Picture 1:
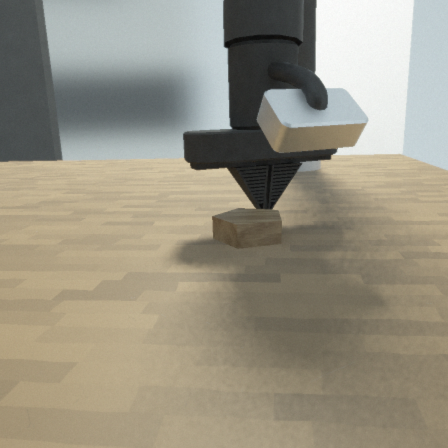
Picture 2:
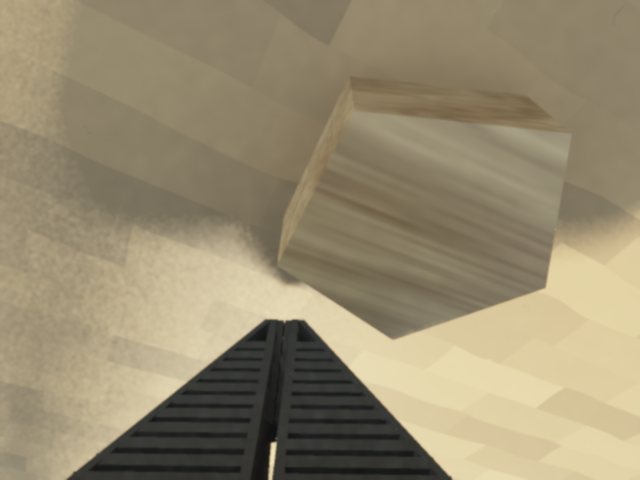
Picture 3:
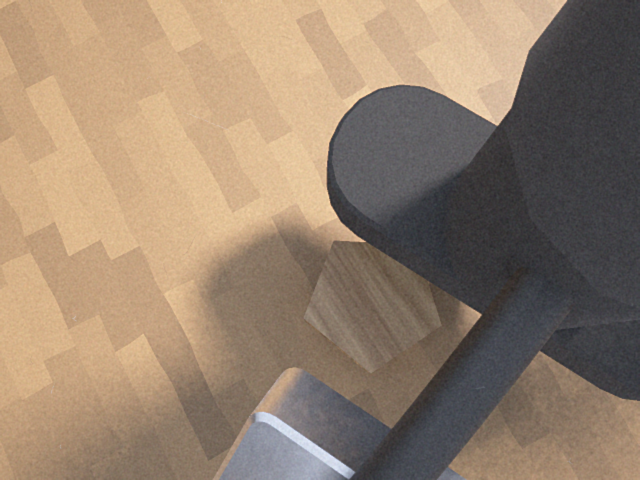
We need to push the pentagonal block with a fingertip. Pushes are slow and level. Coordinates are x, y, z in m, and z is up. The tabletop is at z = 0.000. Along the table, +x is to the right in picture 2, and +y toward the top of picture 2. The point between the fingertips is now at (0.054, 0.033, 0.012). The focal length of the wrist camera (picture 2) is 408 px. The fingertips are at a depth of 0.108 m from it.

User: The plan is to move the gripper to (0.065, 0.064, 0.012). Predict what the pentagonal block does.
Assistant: It slides, and turns clockwise by about 20° (seen from above).
